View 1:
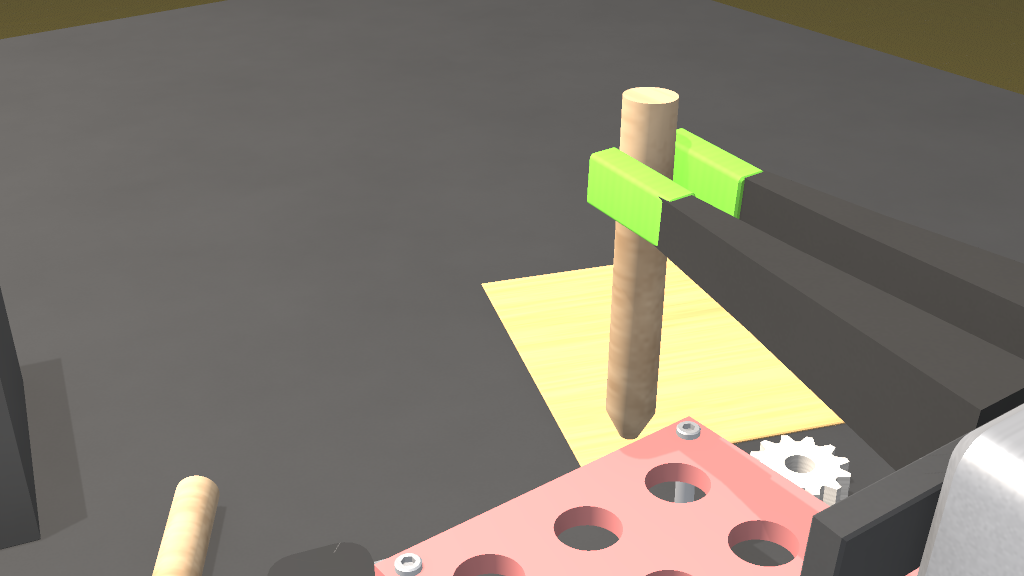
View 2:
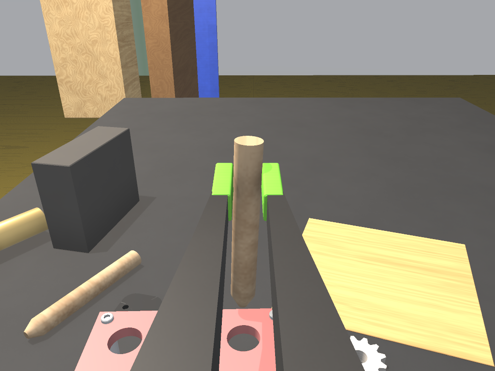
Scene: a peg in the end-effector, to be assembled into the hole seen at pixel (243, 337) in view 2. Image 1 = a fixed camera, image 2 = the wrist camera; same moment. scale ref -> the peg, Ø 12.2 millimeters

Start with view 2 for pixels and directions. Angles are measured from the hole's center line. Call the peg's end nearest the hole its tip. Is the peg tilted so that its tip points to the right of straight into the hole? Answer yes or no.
no
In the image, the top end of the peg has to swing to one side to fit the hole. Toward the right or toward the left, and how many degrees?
Toward the left, 2°
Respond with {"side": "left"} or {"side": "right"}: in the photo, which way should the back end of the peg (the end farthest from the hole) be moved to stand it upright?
{"side": "left"}
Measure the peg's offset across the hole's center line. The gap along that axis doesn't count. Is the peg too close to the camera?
No.
